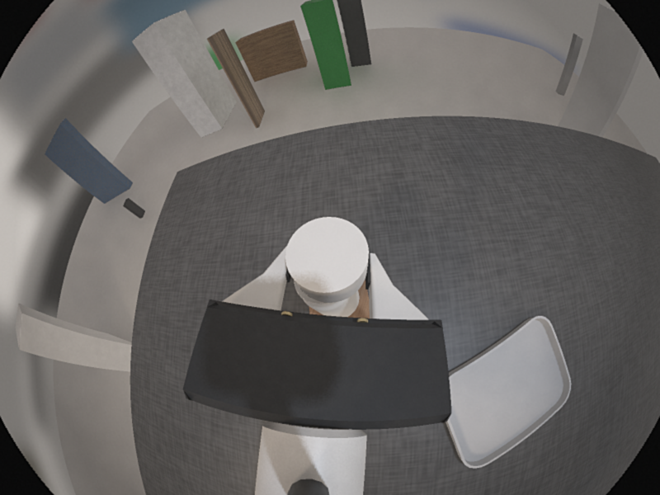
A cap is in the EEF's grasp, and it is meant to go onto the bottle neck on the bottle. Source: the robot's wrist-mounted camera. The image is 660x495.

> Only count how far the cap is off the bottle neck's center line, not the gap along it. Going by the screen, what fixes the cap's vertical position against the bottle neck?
Bring it higher
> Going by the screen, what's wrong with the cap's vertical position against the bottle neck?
It's low
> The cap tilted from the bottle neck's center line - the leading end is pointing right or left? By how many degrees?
Left, 6 degrees
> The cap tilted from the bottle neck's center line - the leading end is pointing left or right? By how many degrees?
Left, 6 degrees
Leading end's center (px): [330, 267]
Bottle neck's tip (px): [319, 277]
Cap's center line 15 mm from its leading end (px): [327, 256]
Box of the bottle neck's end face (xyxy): [294, 252, 345, 303]
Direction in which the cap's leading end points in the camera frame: [0.10, 0.45, 0.88]
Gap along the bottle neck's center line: 23 mm
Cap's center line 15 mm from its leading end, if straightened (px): [324, 258]
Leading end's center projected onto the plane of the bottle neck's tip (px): [337, 278]
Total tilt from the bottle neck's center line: 7 degrees
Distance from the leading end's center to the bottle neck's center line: 13 mm
